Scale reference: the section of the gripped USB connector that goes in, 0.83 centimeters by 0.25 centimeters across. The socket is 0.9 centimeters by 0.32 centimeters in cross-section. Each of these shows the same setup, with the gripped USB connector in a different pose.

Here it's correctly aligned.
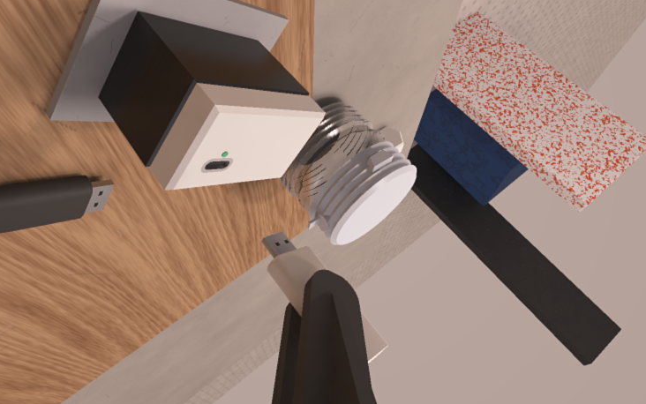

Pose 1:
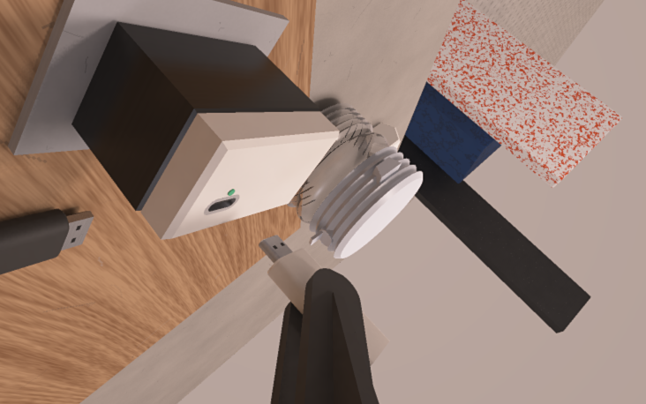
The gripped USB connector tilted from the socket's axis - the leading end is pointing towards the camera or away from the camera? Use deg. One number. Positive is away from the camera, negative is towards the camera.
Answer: -2
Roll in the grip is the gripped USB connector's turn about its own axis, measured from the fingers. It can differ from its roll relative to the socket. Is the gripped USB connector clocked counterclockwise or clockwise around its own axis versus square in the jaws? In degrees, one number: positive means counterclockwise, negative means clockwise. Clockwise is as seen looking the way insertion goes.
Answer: -6
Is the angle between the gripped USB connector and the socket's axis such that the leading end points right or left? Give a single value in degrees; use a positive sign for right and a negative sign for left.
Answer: -2
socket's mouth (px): (222, 204)
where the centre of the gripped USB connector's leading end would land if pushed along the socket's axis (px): (243, 210)
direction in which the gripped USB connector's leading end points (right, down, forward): [-0.68, -0.67, 0.30]

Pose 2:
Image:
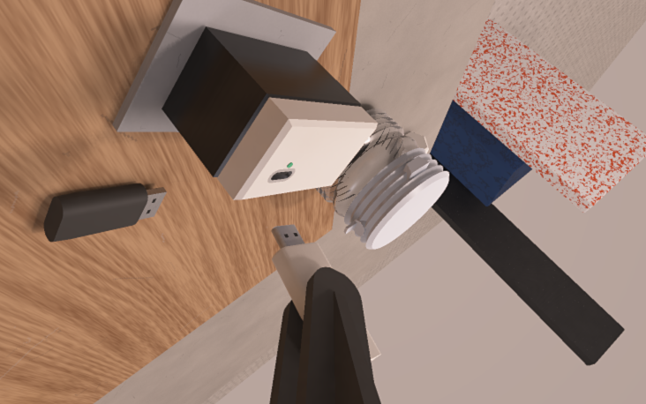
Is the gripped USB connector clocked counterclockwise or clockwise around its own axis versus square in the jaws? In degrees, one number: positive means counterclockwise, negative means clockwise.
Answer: 0
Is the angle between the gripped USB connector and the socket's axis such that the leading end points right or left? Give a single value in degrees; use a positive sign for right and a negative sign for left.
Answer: +9
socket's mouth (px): (281, 175)
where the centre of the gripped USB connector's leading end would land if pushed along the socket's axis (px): (249, 185)
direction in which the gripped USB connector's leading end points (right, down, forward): [-0.48, -0.76, 0.44]

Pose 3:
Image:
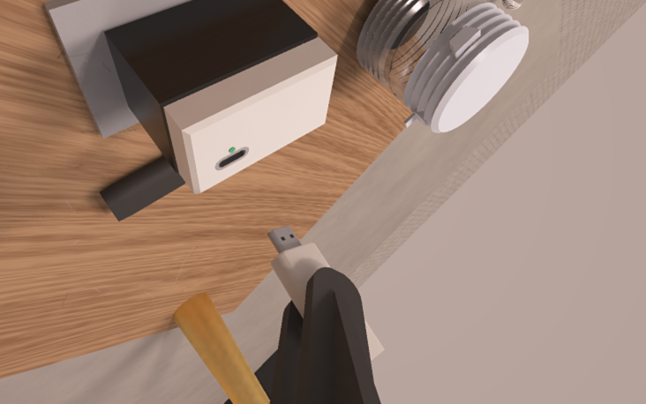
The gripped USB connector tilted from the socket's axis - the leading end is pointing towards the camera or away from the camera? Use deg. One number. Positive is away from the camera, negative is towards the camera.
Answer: -4
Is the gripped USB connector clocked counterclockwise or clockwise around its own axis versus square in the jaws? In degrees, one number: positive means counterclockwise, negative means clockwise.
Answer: 0
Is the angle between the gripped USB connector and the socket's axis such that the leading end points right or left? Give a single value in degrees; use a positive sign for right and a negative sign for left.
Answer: +6
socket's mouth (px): (232, 158)
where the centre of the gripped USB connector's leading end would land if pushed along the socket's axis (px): (224, 162)
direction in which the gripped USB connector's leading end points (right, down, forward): [-0.55, -0.76, 0.35]

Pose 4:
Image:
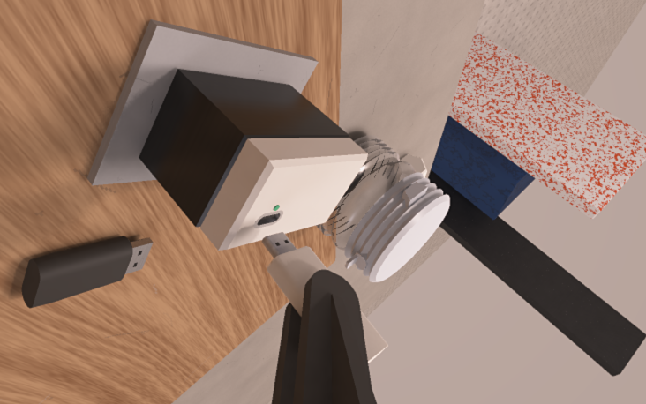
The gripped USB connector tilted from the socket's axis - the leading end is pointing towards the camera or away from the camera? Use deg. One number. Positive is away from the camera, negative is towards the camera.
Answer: -3
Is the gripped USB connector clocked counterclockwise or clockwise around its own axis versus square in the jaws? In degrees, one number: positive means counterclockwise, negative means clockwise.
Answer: 0
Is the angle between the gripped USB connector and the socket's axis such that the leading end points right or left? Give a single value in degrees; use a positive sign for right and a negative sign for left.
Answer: +4
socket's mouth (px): (268, 219)
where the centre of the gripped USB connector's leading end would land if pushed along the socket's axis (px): (258, 220)
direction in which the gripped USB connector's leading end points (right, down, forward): [-0.62, -0.68, 0.40]

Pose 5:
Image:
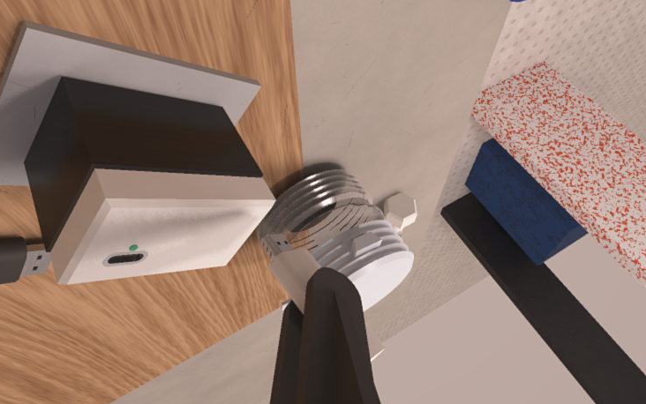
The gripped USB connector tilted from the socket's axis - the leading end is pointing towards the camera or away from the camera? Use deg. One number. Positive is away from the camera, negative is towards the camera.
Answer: -4
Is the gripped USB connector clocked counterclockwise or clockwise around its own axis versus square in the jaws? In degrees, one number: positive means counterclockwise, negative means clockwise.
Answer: -11
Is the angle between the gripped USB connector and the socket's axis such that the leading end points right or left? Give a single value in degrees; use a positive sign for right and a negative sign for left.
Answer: -8
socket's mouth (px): (126, 258)
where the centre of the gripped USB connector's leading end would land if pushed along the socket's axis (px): (254, 206)
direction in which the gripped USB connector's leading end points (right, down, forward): [-0.62, -0.68, 0.40]

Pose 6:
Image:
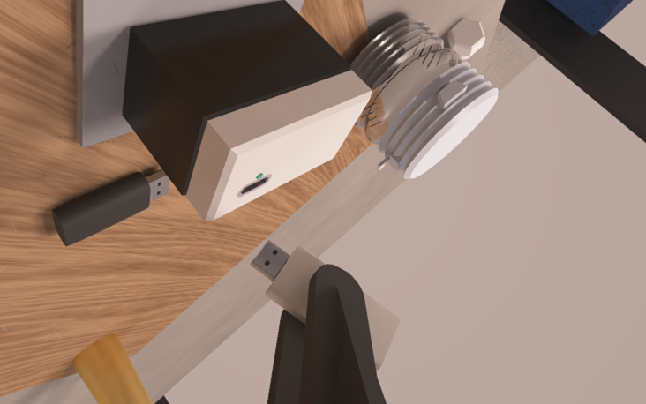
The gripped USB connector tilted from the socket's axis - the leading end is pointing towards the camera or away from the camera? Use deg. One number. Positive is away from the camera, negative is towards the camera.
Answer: -12
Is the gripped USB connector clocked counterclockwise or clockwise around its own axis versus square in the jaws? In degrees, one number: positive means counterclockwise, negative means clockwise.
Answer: +25
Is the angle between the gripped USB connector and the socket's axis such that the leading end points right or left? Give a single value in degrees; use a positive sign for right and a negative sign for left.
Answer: -15
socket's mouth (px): (254, 185)
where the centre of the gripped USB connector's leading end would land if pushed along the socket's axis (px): (226, 209)
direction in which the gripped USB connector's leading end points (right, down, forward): [-0.81, -0.58, 0.04]
